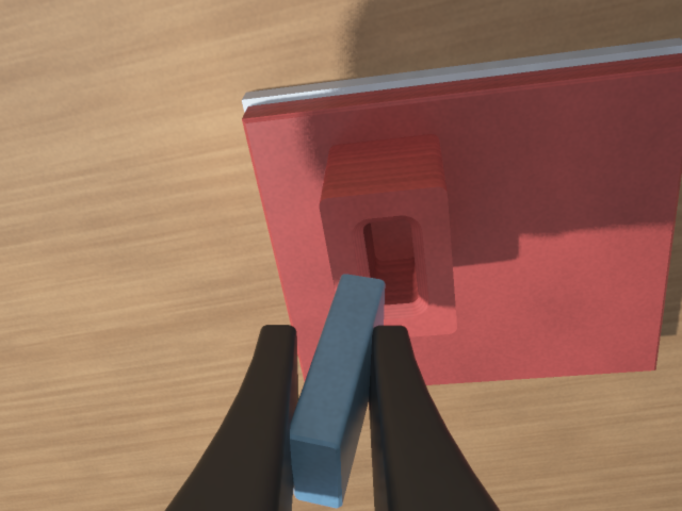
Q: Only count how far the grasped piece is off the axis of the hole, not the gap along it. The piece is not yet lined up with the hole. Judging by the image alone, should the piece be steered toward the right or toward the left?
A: Toward the right

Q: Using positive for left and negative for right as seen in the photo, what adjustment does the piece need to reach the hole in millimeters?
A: -4.3 mm

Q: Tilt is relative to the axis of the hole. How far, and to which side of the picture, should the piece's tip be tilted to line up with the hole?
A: 10° to the left

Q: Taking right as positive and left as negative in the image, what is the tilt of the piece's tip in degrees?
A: 10°

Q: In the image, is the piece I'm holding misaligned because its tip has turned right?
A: Yes

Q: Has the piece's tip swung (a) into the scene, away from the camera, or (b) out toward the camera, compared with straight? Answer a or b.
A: b

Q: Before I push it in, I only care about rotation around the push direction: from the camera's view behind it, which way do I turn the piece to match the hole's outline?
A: Counterclockwise
